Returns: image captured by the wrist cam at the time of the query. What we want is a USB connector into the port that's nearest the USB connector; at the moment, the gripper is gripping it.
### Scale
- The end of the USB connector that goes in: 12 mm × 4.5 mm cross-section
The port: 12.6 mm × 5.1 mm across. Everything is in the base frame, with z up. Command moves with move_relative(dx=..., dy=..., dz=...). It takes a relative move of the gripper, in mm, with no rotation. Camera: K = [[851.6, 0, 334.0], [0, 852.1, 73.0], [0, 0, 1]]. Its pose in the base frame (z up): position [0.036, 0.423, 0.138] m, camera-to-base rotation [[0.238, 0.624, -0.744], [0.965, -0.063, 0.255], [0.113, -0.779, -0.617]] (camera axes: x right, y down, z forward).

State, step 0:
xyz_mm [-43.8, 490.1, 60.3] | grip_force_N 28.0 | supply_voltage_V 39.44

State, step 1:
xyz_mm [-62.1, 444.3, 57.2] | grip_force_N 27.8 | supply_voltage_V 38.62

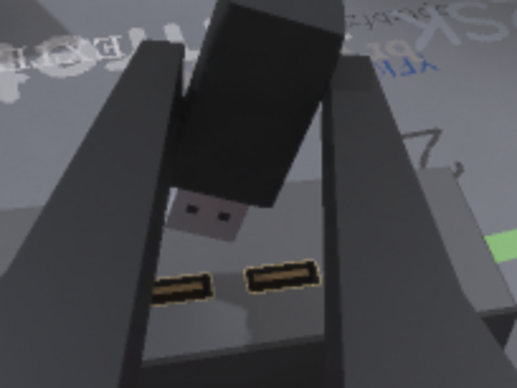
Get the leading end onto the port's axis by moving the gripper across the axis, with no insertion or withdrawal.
move_relative(dx=4.5, dy=-4.7, dz=0.0)
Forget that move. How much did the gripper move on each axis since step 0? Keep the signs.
[-18.3, -45.8, -3.1]
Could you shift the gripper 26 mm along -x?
move_relative(dx=-26.0, dy=0.0, dz=0.0)
